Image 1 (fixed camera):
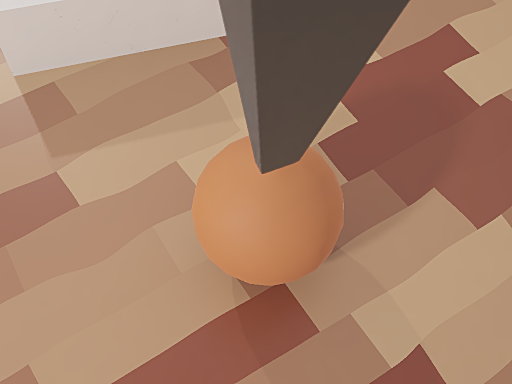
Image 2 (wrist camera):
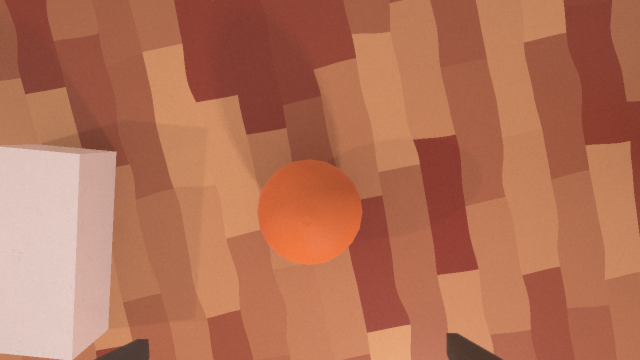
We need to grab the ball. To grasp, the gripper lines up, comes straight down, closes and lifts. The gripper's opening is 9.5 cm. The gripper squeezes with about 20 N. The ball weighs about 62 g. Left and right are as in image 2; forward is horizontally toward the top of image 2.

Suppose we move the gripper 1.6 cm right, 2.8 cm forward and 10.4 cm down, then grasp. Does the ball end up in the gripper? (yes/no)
yes

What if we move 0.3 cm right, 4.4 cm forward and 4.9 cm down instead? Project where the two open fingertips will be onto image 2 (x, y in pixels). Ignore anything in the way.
(199, 192) and (425, 185)

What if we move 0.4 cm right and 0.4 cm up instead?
(156, 354) and (462, 348)

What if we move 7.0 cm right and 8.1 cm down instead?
(353, 272) and (545, 268)

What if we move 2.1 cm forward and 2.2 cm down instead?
(171, 264) and (432, 257)
